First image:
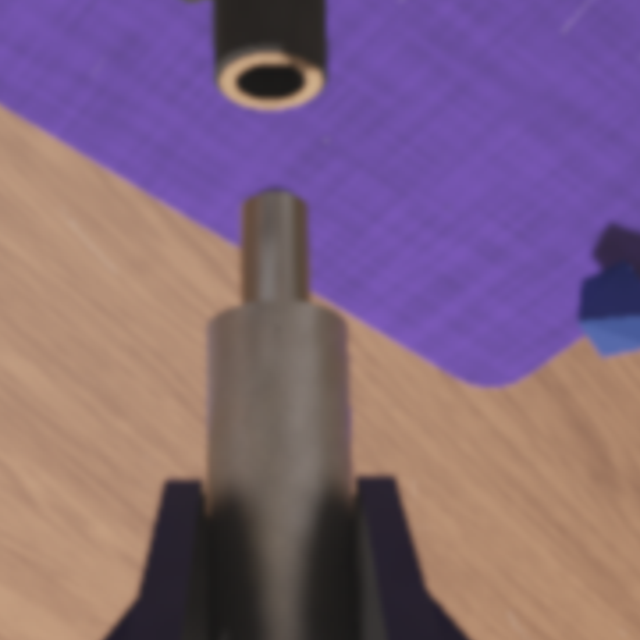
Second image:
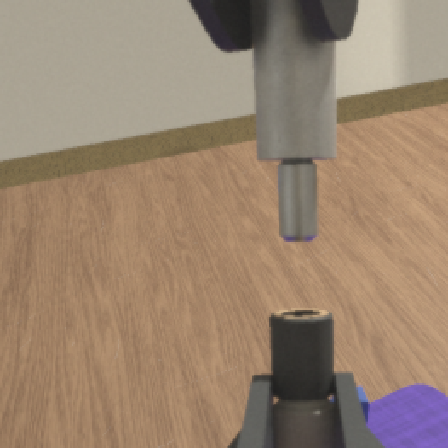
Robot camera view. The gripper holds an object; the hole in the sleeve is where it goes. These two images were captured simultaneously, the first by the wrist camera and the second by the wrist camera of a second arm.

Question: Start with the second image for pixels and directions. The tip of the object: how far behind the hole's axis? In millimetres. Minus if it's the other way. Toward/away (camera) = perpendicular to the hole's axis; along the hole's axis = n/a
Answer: 0.0

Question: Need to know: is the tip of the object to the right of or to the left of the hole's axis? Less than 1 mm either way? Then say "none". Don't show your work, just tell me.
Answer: none

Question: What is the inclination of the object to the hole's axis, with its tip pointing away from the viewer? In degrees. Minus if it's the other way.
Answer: 0
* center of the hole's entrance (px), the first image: [271, 81]
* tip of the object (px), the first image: [274, 198]
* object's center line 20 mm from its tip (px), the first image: [279, 440]
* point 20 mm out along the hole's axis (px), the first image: [276, 313]
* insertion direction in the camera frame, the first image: [-0.02, -0.97, 0.25]
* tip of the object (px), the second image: [299, 241]
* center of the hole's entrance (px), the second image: [301, 313]
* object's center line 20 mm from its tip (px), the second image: [295, 88]
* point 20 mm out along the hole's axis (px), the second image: [297, 169]
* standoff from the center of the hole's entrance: 10.3 mm
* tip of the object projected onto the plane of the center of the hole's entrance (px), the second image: [300, 313]
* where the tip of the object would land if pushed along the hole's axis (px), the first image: [271, 81]

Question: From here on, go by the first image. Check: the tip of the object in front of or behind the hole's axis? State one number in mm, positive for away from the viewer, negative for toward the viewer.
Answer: 0.0
